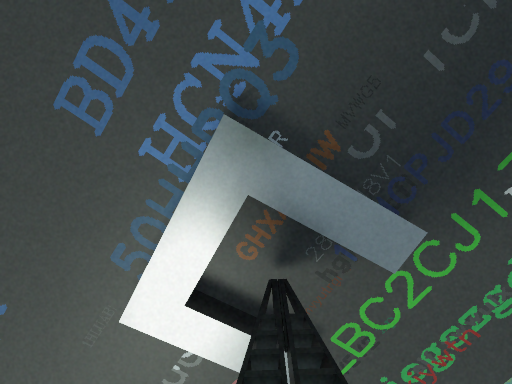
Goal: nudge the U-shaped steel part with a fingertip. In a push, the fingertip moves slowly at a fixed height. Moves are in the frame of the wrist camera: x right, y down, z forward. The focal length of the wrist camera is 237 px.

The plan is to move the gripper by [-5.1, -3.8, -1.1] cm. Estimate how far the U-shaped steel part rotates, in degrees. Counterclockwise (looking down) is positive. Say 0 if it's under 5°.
0

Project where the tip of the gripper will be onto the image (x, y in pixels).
[166, 206]

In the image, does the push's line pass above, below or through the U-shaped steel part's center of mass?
Through it

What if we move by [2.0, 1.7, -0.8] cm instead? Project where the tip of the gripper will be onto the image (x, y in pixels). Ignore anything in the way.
[322, 325]
